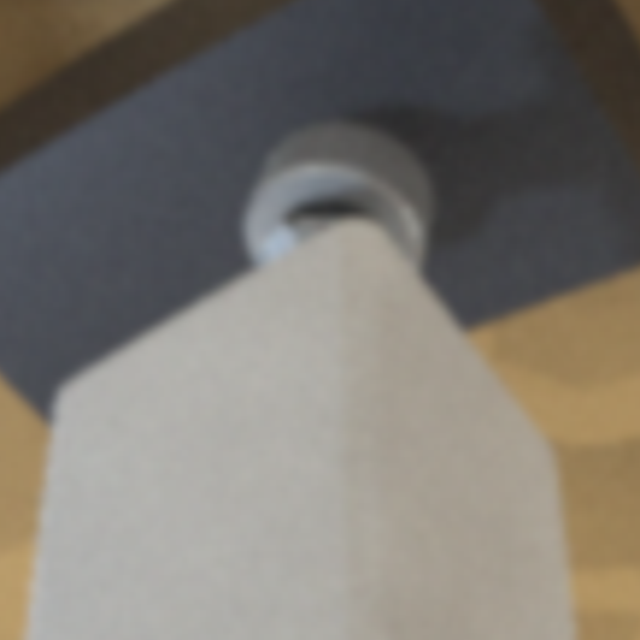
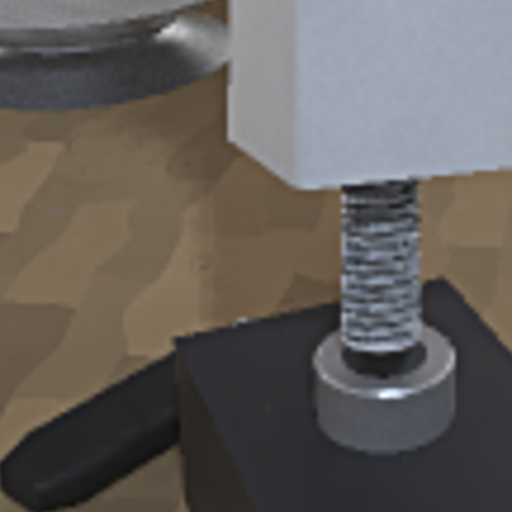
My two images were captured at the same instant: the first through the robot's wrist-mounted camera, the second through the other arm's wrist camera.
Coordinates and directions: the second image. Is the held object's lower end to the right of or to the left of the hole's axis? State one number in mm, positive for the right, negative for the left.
0
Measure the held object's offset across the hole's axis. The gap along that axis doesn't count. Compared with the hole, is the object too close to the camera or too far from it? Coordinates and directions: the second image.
Too close
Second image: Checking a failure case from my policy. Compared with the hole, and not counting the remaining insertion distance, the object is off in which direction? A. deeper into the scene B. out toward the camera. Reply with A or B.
B
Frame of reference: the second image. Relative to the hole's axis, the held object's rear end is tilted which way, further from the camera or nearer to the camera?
Further
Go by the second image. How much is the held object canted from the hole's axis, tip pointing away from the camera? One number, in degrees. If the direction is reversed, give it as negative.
-11.8
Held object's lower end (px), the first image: (311, 259)
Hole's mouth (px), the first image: (331, 243)
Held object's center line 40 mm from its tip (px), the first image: (311, 579)
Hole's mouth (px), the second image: (384, 353)
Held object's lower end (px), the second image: (380, 339)
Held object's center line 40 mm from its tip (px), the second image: (379, 17)
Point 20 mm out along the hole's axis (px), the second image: (382, 208)
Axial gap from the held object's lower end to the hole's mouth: 3 mm
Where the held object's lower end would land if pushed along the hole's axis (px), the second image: (381, 360)
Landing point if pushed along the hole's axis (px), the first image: (317, 241)
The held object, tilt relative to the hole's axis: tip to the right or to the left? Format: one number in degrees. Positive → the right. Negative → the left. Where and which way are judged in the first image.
-10.7
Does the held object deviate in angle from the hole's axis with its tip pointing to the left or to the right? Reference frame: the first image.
Left
